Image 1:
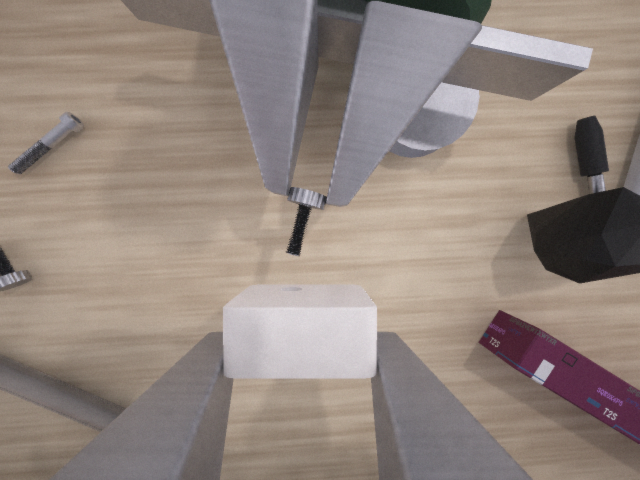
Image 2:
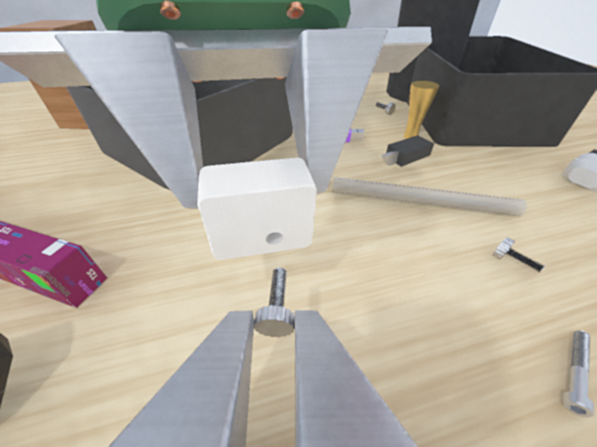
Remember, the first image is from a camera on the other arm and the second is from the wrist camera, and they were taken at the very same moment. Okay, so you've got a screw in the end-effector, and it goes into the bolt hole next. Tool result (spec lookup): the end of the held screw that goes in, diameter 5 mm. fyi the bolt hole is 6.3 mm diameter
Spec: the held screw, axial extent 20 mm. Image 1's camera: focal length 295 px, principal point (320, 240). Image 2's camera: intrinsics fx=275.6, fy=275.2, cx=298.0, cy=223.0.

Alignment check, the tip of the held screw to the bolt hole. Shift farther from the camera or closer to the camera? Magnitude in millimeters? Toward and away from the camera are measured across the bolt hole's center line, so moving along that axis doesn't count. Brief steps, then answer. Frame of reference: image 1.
Image 1: tip at (292, 254), bolt hole at (291, 289)
Image 2: tip at (280, 271), bolt hole at (274, 238)
Let g be the gap along the axis, d the offset away from image 1's camera, and s the offset to the right in image 1
s ≈ 0.4 mm
In image 1 it looks 10.8 mm out along the axis: 0.98 g + 0.19 d = 10.8
In image 2 it looks 11.4 mm out along the axis: 0.74 g + 0.67 d - 0.01 s = 11.4
Solving: g = 9.8 mm, d = 6.2 mm
=> 6.2 mm closer
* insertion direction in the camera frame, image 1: [0.00, 1.00, 0.03]
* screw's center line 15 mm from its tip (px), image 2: (275, 312)
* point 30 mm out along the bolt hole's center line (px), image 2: (291, 317)
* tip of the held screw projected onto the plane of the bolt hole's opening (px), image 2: (275, 249)
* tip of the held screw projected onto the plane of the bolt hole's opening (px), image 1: (292, 285)
